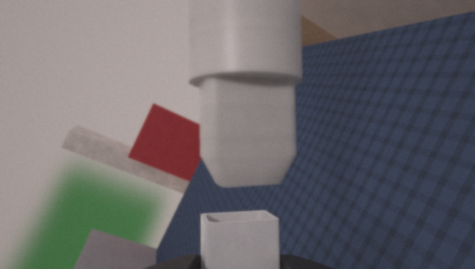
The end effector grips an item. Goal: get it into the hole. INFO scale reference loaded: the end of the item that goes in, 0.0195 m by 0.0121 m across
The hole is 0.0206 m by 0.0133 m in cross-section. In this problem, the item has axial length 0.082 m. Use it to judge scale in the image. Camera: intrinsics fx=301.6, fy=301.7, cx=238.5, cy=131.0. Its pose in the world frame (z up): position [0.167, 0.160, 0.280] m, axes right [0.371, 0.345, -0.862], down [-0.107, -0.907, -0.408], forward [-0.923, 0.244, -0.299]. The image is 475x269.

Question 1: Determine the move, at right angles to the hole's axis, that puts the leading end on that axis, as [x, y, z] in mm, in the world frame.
[-34.1, 5.3, -9.6]
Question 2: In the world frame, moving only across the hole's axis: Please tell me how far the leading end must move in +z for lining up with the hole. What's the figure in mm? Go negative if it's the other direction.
-9.6
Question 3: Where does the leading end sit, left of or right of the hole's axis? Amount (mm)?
right, 2.8 mm
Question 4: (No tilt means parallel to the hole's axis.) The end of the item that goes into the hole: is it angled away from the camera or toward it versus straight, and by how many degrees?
Away from the camera, 3°
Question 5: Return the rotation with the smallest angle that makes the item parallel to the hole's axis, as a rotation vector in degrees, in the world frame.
[-1, -1, 2]
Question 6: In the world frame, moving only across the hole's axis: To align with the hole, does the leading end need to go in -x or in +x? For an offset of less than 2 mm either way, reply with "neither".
-x
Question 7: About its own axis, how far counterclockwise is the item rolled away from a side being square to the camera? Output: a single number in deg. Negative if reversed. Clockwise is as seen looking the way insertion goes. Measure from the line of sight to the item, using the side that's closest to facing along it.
18
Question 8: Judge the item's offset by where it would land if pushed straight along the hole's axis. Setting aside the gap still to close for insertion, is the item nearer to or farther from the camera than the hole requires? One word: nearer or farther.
nearer
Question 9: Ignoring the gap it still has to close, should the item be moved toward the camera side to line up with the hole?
No
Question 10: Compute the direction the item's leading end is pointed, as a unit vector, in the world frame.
[-0.07, -0.91, -0.42]
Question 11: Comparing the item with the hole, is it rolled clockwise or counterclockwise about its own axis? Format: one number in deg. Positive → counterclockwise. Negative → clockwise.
4
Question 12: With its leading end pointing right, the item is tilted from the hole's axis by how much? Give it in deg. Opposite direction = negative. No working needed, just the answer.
0
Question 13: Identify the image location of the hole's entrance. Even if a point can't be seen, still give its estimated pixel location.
[237, 216]
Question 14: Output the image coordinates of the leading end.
[247, 182]
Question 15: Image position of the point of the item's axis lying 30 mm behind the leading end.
[245, 47]
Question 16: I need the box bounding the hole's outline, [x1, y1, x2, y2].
[205, 211, 273, 222]
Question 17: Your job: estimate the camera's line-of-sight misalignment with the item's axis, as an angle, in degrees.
82°
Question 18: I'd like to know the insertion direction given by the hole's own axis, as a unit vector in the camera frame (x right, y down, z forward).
[0.02, 1.00, -0.08]
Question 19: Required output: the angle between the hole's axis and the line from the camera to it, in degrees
79°
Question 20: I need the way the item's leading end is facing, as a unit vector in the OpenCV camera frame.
[0.02, 1.00, -0.03]
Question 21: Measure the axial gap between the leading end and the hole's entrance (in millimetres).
14.4 mm
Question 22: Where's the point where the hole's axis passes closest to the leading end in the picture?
[237, 173]
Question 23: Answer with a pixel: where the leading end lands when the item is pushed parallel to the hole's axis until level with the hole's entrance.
[249, 250]
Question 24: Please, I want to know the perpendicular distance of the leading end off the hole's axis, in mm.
35.9 mm
